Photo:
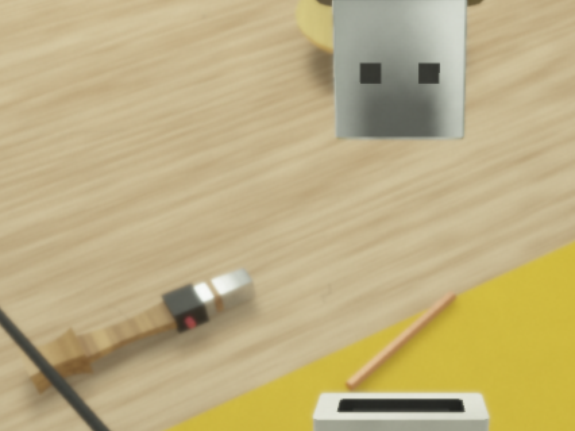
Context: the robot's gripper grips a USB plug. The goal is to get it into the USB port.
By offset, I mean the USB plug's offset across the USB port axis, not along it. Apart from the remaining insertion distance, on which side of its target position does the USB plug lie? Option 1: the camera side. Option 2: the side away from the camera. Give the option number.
2
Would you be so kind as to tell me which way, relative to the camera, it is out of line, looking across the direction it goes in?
Away from the camera
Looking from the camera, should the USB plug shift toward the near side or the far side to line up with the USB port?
Near side
